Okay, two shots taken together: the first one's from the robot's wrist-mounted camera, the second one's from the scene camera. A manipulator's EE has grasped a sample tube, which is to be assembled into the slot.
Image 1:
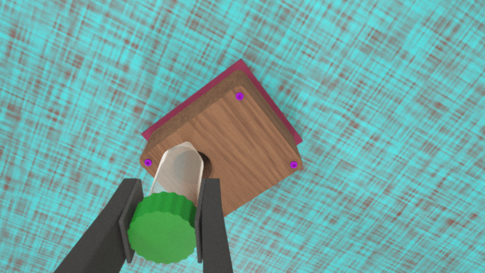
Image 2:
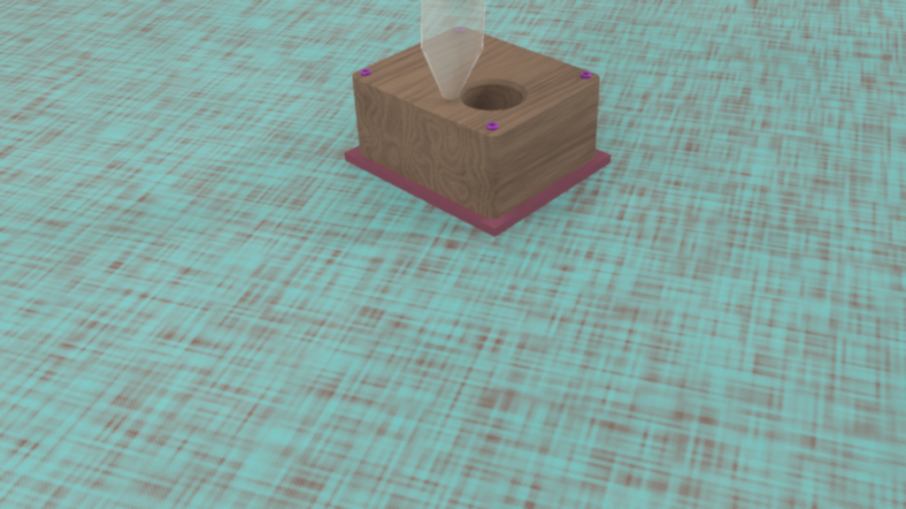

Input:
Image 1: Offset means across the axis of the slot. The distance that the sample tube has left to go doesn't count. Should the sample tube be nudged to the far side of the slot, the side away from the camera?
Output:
Yes

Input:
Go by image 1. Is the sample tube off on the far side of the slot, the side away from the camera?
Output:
No

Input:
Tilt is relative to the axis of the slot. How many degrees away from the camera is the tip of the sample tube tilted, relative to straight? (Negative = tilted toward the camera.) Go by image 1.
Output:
-4°

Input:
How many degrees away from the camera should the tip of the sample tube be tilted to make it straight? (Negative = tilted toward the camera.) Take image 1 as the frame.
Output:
4°
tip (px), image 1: (187, 145)
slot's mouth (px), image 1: (192, 168)
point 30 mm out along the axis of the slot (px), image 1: (187, 195)
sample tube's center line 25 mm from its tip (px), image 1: (181, 168)
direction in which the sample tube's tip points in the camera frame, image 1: [0.00, -0.47, 0.88]
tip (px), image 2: (450, 96)
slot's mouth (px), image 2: (492, 94)
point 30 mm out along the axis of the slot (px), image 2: (491, 22)
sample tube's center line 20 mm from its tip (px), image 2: (451, 49)
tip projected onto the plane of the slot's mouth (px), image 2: (450, 100)
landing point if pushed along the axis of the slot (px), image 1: (187, 144)
